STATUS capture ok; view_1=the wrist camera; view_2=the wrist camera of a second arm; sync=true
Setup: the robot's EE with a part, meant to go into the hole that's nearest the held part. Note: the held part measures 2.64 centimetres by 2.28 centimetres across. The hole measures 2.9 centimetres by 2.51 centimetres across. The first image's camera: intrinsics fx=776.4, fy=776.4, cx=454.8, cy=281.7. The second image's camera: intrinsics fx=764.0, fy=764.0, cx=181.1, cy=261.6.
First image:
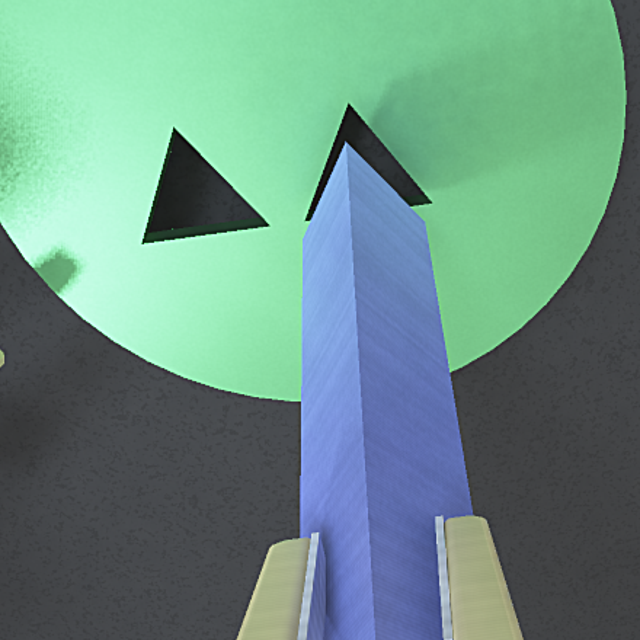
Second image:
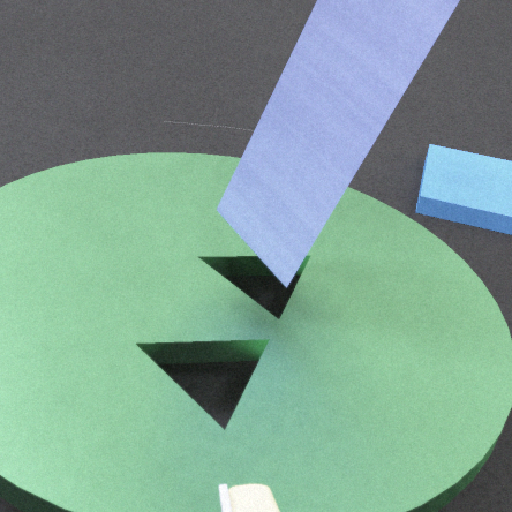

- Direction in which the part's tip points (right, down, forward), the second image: [-0.34, 0.72, 0.60]
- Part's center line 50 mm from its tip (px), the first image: (372, 392)
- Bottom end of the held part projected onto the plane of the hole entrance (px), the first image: (359, 183)
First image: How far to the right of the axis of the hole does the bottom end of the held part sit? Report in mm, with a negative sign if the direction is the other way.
-0.6
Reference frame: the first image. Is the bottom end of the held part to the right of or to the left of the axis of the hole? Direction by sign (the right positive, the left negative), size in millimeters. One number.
-0.6
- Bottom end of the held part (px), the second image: (272, 244)
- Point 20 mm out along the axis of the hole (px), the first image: (360, 214)
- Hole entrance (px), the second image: (262, 275)
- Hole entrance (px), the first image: (362, 177)
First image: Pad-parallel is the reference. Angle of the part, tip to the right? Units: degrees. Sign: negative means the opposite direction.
-2
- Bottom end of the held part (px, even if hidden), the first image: (358, 200)
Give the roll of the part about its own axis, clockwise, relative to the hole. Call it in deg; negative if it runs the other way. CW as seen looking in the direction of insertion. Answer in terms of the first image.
1
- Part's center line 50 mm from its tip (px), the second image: (379, 52)
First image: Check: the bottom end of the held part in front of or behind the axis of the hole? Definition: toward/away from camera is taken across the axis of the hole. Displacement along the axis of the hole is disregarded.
Behind
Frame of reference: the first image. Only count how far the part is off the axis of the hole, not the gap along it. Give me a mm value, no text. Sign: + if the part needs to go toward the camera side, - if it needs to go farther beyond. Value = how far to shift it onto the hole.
1.3
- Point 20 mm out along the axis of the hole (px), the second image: (274, 203)
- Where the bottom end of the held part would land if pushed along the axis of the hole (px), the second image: (266, 278)
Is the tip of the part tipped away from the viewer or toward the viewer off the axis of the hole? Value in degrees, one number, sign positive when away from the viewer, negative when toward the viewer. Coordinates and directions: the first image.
-16
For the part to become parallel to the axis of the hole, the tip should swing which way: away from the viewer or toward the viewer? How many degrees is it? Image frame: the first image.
Away, 16°
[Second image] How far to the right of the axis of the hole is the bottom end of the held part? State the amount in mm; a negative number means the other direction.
1.0
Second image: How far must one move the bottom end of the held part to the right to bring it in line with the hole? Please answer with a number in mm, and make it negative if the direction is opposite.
-1.0
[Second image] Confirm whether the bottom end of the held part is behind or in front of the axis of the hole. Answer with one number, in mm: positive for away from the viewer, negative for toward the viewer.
-1.1
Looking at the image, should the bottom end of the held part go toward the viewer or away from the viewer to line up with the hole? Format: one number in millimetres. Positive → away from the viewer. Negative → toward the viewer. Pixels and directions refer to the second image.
1.1
